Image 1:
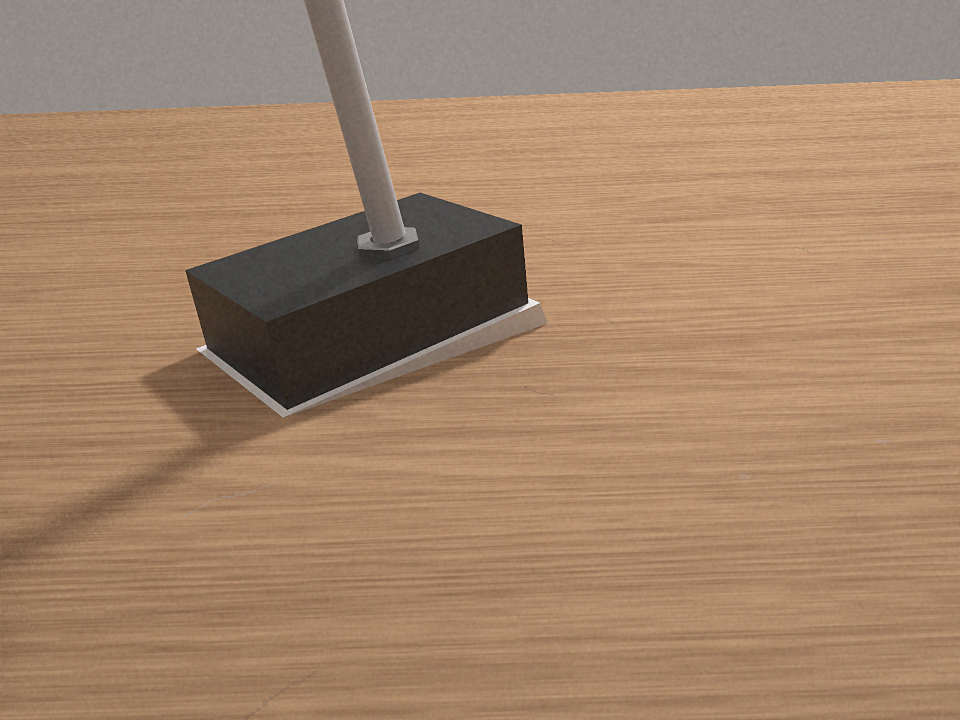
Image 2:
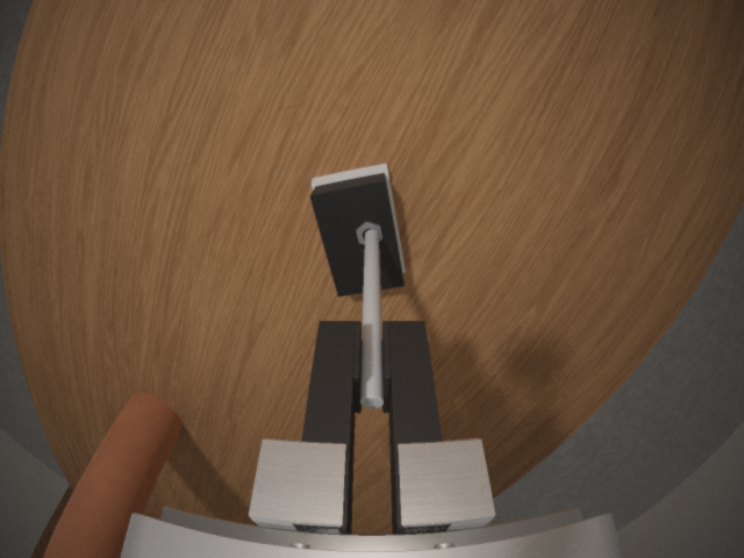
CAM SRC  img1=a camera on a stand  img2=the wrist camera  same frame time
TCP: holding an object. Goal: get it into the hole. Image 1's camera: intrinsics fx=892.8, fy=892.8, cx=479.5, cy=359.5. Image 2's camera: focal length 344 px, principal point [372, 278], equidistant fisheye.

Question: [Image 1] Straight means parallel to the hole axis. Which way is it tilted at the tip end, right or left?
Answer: right
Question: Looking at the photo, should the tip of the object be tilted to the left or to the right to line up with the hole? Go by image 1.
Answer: To the left.
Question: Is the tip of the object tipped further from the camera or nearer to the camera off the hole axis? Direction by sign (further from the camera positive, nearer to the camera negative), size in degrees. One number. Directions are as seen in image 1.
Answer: +2
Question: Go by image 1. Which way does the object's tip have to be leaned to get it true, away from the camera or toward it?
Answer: Toward
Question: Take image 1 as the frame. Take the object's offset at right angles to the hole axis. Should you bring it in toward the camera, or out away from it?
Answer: Out away from it
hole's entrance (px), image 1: [387, 236]
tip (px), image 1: [389, 236]
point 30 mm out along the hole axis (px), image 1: [366, 110]
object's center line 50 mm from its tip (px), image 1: [329, 19]
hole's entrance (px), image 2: [369, 235]
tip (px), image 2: [371, 235]
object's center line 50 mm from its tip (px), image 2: [371, 289]
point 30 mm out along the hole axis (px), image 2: [369, 258]
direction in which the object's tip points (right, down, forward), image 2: [0.00, -0.60, 0.80]
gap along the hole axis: 1 mm
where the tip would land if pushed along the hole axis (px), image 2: [371, 235]
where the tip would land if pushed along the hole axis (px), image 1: [389, 238]
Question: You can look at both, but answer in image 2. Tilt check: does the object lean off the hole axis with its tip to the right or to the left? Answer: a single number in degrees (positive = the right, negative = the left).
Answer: 0
